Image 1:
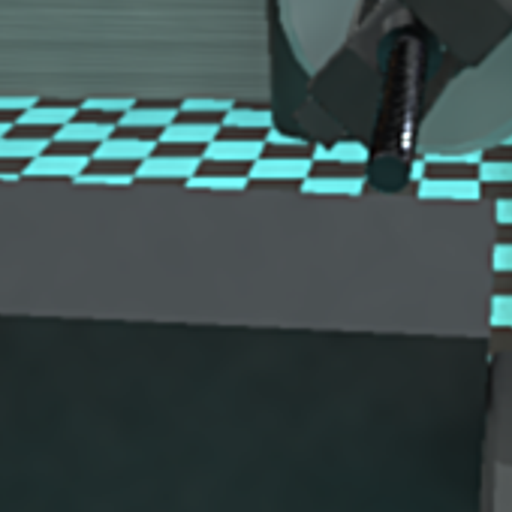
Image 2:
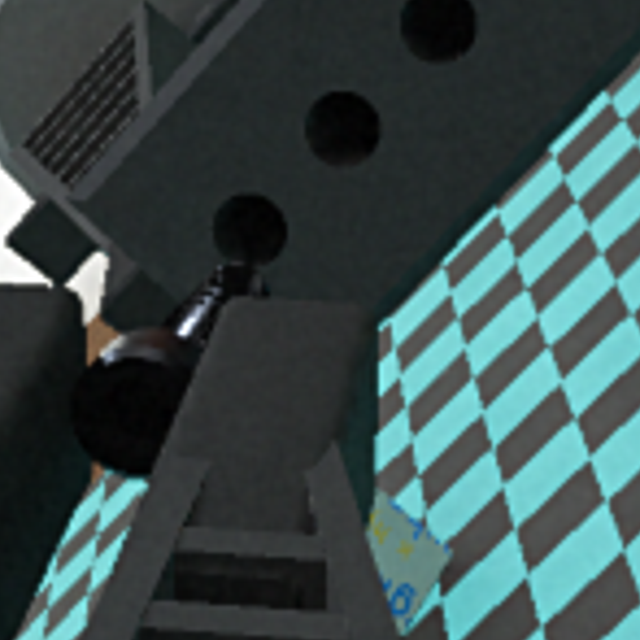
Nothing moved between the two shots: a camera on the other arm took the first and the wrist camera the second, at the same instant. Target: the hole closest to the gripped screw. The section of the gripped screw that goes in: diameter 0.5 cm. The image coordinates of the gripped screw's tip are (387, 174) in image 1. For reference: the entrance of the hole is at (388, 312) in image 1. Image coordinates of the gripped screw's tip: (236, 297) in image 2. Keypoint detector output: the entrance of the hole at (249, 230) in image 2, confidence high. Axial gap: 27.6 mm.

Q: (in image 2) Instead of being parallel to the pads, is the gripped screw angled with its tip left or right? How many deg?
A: 0°

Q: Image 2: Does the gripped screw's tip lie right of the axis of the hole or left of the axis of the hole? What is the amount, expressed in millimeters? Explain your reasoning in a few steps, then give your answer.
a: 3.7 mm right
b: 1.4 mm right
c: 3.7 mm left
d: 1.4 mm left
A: Tip at (236, 297), hole at (249, 230)
Gap along the axis ≈ 27.6 mm
Pushed straight in, it lands at (294, 230)
Its miss has a component of 44.8 px right
Scale that way ≈ 12.2 px/mm
Offset = 44.8 / 12.2 = 3.7 mm
So: a

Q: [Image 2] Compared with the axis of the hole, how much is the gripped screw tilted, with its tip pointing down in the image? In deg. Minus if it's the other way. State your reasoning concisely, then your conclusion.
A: Tip at (236, 297)
30 mm back along its center line: (145, 406)
If it were straight, that would be at (145, 401)
The difference has a component of 5.3 px down in the image
At about 17.41 px/mm, that's 5.3 / 17.41 = 0.3 mm
Its rear end leans asin(0.3 / 30) = 1° that way, so its tip points up in the image
So: -1

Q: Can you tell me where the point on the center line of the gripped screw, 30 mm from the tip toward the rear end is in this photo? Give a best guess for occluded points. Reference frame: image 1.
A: (411, 44)

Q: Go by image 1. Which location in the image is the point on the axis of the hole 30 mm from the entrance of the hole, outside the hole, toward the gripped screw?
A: (413, 141)

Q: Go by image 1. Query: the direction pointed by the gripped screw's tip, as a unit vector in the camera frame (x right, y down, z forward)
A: [-0.08, 0.63, -0.77]

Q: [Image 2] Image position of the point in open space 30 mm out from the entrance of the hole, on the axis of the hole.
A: (177, 303)

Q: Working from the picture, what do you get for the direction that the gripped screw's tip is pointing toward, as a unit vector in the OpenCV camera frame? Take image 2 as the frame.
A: [0.09, -0.26, 0.96]

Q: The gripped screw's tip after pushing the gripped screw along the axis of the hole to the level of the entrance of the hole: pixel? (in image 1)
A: (360, 335)
